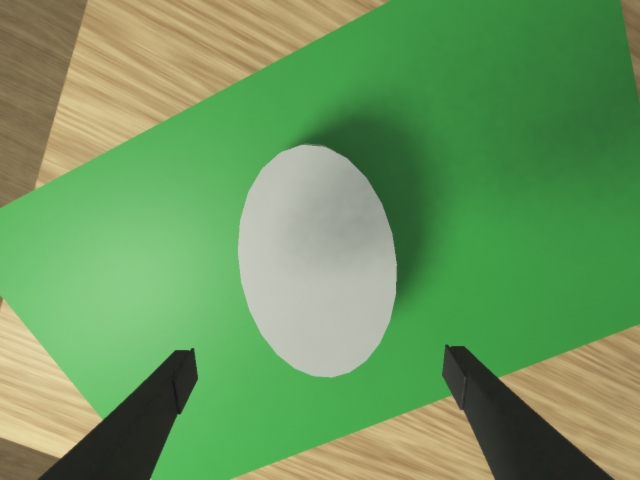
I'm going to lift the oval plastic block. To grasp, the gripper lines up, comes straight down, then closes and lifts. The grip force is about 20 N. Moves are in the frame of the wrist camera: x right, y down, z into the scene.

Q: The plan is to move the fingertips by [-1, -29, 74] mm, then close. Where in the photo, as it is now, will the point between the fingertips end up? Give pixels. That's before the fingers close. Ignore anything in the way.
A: [317, 269]

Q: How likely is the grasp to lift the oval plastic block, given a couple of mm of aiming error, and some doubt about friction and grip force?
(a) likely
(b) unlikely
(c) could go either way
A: a

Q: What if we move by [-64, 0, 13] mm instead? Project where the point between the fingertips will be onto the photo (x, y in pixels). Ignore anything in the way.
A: [167, 350]

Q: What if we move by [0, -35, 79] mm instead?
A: [320, 259]
